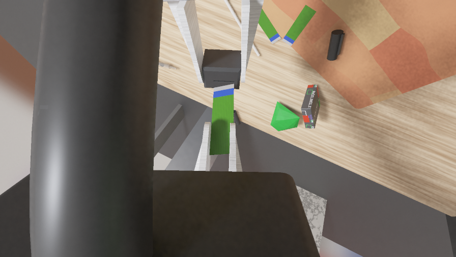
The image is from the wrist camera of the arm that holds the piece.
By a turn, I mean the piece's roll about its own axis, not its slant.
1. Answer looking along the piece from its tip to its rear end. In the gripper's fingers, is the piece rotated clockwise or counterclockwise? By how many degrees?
clockwise, 19°

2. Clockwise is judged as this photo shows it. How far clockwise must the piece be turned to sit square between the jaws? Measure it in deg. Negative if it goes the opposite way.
+19
